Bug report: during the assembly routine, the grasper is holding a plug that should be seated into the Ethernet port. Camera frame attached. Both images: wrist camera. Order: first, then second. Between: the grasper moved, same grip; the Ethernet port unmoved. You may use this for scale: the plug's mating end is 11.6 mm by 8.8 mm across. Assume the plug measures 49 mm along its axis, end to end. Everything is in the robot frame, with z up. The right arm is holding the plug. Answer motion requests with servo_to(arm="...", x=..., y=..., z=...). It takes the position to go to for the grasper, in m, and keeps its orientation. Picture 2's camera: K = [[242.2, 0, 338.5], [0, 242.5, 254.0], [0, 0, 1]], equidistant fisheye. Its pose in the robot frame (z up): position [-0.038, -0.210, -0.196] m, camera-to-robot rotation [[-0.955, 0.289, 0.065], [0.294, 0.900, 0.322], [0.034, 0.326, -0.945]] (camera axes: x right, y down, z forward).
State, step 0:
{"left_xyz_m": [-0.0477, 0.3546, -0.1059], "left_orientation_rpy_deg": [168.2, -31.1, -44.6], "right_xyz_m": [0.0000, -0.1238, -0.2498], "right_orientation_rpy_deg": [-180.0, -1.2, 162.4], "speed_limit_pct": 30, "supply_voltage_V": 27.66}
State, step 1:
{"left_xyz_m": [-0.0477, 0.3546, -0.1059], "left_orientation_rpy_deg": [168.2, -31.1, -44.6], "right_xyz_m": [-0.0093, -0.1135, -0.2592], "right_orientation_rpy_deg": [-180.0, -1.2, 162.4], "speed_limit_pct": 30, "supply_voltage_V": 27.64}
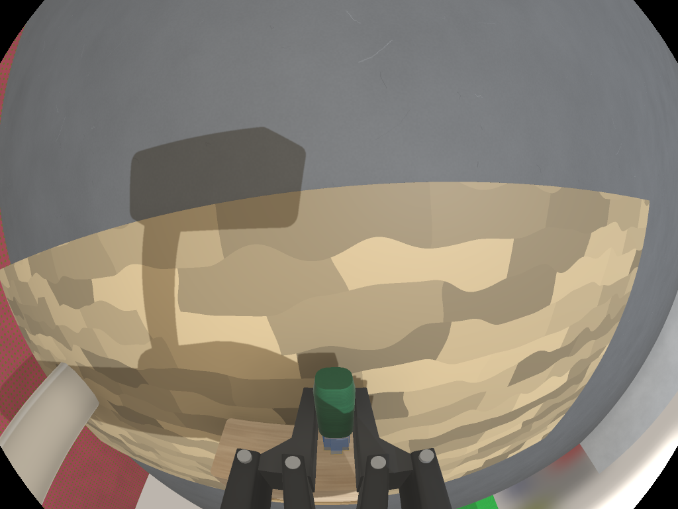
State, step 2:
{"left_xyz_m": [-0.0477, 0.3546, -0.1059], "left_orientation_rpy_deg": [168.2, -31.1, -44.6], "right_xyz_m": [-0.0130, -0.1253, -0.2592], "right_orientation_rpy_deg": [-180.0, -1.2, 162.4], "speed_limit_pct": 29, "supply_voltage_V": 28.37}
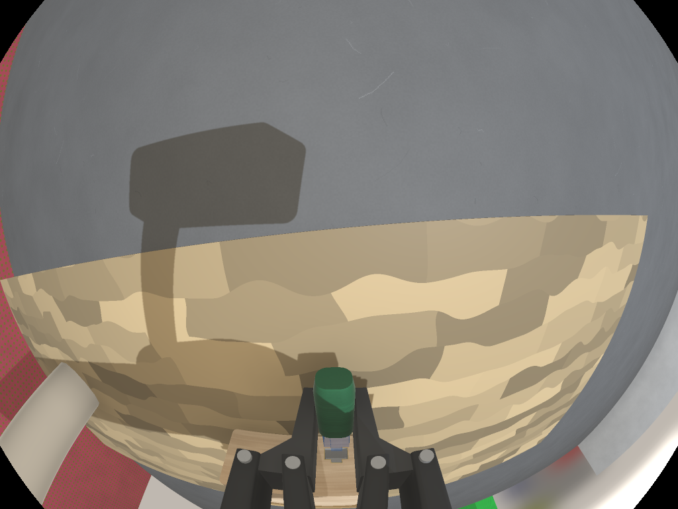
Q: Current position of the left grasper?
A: [-0.0477, 0.3546, -0.1059]

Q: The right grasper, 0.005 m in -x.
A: servo_to(arm="right", x=-0.0180, y=-0.1253, z=-0.2592)

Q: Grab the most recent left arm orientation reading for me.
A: [168.2, -31.1, -44.6]
